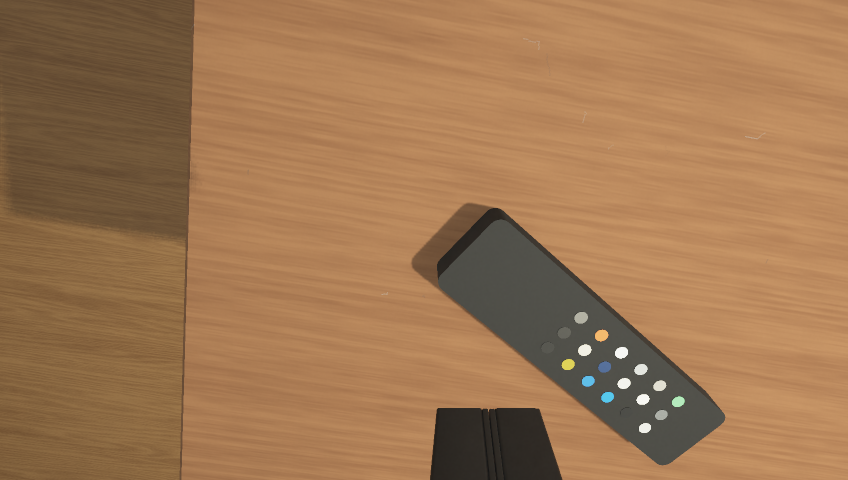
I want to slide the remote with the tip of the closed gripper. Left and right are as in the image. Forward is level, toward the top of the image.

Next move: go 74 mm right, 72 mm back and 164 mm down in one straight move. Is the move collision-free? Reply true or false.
false
